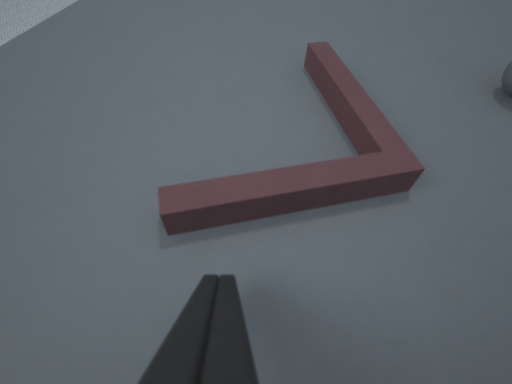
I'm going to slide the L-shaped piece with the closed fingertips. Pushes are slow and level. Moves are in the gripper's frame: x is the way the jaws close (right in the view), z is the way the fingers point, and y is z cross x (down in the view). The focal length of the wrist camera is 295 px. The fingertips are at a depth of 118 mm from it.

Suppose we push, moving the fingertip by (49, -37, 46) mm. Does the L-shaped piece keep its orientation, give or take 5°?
Yes

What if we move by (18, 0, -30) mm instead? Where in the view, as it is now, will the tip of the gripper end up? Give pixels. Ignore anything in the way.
(270, 347)

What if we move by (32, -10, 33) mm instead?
(288, 236)

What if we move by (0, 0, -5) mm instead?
(218, 299)

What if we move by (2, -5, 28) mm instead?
(228, 248)

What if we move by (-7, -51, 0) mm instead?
(200, 162)
